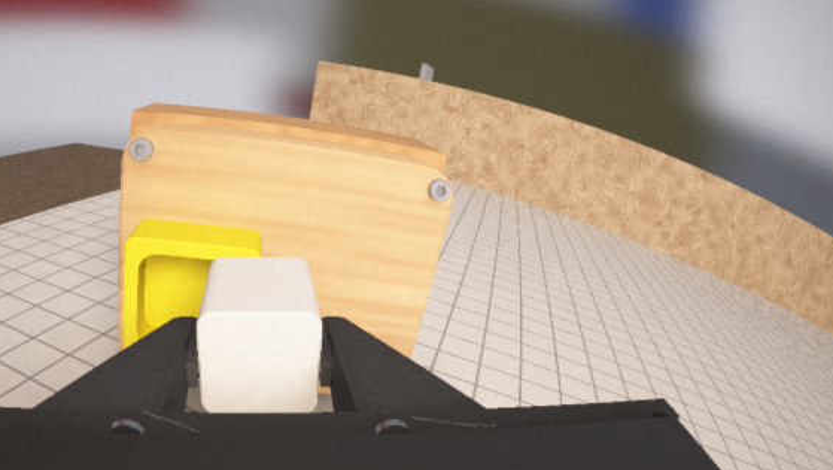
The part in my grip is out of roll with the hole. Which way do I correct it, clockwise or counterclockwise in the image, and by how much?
Clockwise, by 7.3°.

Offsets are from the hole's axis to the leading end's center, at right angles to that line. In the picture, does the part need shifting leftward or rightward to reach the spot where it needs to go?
It needs shifting leftward.

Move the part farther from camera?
Yes

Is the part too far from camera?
No
